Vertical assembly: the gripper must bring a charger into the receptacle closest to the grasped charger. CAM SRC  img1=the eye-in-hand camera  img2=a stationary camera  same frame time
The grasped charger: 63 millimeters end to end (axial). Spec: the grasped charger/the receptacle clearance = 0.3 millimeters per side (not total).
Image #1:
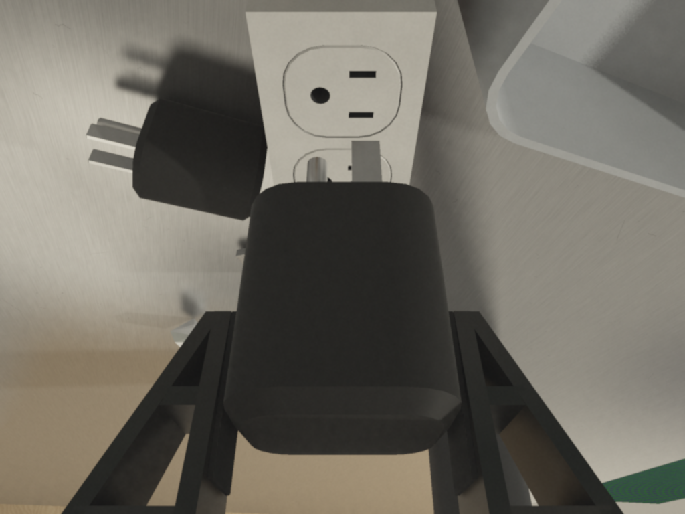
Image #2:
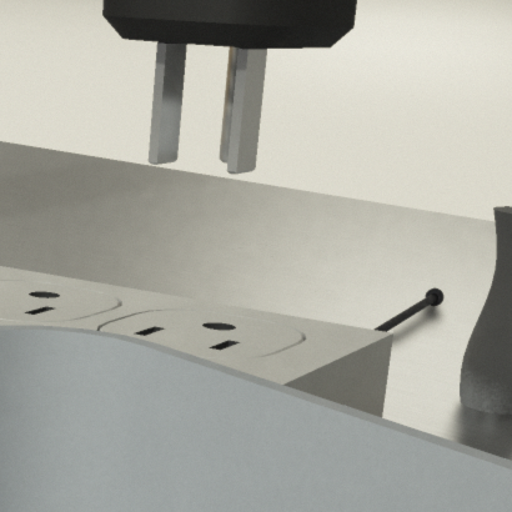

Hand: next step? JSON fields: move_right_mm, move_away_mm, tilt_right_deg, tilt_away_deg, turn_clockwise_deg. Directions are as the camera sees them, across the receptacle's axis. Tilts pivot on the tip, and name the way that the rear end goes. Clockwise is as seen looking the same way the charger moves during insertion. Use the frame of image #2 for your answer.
{"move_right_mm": 0.0, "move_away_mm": 0.0, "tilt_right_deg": 0, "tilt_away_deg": 0, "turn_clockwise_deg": 0}
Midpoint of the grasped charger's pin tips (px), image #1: (342, 162)
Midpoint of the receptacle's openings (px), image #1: (342, 95)
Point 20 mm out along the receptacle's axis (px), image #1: (342, 147)
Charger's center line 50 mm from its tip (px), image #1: (342, 362)
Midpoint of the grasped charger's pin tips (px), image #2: (217, 165)
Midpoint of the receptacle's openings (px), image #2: (202, 332)
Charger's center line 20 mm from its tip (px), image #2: (230, 23)
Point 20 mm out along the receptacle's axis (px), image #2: (213, 201)
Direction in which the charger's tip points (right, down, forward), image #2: [-0.05, 0.95, 0.32]
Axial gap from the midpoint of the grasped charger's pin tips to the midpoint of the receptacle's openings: 25.2 mm
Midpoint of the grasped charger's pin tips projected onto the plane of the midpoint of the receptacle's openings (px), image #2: (202, 332)
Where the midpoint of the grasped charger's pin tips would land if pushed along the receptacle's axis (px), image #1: (342, 95)
